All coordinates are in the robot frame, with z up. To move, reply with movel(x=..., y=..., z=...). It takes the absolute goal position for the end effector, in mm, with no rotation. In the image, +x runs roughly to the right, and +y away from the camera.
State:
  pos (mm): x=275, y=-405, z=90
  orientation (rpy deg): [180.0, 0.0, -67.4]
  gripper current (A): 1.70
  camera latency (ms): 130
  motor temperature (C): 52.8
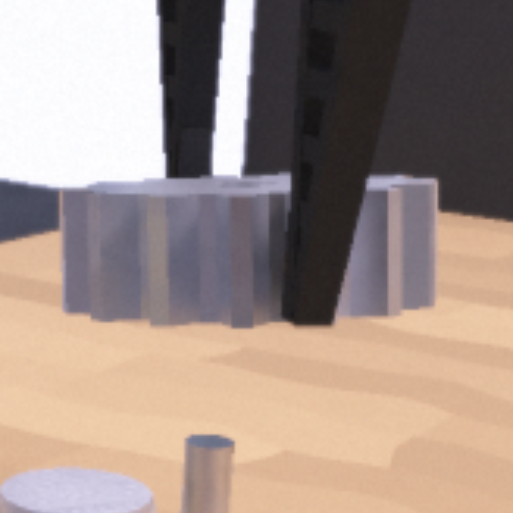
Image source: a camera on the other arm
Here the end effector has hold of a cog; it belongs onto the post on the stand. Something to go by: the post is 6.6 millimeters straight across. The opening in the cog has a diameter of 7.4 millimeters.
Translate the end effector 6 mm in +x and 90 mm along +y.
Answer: movel(x=281, y=-315, z=90)
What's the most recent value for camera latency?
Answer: 130 ms
